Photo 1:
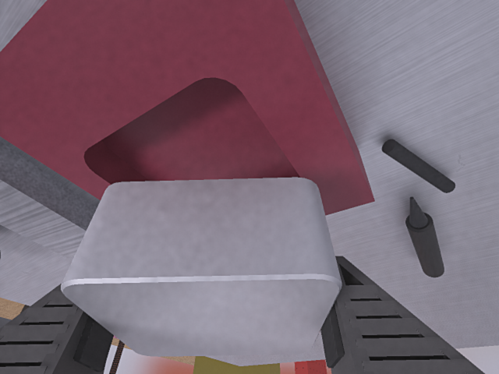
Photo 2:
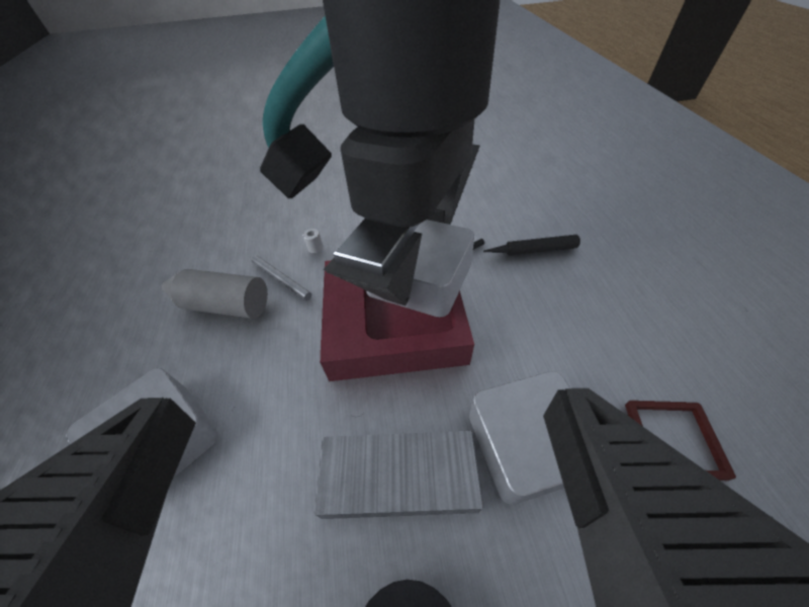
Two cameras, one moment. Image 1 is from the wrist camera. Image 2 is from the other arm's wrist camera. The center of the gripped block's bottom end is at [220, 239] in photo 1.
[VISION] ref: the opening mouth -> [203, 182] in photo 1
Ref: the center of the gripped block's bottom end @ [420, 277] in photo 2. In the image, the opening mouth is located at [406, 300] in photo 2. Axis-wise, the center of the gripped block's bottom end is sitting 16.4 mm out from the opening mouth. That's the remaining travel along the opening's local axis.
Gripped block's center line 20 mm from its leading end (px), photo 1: [215, 311]
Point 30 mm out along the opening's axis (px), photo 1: [184, 274]
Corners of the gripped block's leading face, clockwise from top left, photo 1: [101, 182], [319, 176], [297, 276], [158, 279]
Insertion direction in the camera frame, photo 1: [0.05, -0.75, 0.66]
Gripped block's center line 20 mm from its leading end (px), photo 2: [419, 251]
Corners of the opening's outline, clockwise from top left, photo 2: [362, 273], [441, 265], [458, 330], [365, 341]
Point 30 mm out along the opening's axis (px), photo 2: [404, 266]
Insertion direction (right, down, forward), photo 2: [0.04, 0.62, 0.78]
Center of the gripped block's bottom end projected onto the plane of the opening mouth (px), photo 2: [420, 295]
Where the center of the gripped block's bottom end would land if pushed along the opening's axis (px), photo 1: [226, 195]
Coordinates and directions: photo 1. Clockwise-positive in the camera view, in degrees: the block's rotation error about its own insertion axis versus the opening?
30°
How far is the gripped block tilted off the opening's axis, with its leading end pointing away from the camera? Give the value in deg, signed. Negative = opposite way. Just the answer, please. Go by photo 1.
3
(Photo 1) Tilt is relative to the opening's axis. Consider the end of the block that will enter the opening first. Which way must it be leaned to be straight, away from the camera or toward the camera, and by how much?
Toward the camera, 3°
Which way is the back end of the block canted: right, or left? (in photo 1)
It's canted right.
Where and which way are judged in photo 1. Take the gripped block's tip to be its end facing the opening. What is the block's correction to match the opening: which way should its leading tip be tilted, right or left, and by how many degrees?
Right, 3 degrees
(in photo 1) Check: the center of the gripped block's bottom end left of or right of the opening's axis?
Right
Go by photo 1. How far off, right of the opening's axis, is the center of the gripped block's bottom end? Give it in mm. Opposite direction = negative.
8
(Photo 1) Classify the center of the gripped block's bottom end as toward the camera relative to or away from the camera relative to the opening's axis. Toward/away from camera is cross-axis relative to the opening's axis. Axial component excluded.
Away
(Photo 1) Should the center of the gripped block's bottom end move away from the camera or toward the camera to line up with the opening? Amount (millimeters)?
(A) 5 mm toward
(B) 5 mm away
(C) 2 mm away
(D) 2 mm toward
A
